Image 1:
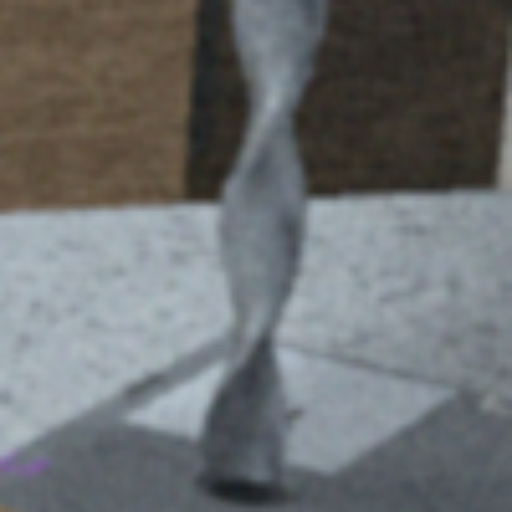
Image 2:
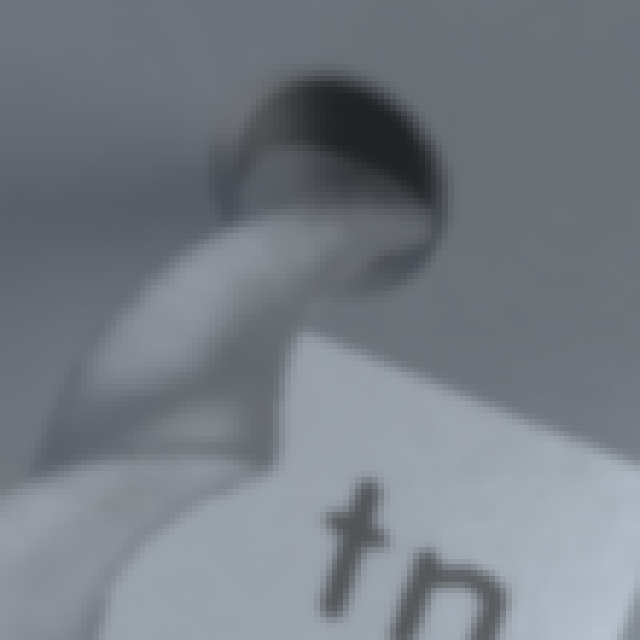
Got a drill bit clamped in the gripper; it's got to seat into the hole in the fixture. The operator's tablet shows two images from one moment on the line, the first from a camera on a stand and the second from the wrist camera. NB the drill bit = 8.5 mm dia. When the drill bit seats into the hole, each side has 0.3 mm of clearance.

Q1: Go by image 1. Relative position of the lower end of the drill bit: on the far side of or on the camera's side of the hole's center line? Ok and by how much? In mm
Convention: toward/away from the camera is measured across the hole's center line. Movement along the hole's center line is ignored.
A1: 0 mm

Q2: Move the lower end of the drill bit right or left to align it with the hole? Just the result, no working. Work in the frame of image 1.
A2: Right

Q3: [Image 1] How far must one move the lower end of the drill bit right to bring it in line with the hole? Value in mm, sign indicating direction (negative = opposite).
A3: 1
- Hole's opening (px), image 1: (252, 485)
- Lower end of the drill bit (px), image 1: (242, 470)
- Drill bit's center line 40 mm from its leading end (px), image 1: (274, 63)
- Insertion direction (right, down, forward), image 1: [-0.06, 0.91, 0.42]
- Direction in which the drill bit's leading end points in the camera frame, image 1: [-0.06, 0.91, 0.42]
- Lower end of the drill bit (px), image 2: (341, 198)
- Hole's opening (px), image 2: (327, 184)
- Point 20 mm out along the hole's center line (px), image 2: (165, 391)
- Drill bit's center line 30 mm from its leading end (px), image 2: (78, 540)
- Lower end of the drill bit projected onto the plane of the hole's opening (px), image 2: (351, 185)
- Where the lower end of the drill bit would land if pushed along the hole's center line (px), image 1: (241, 483)
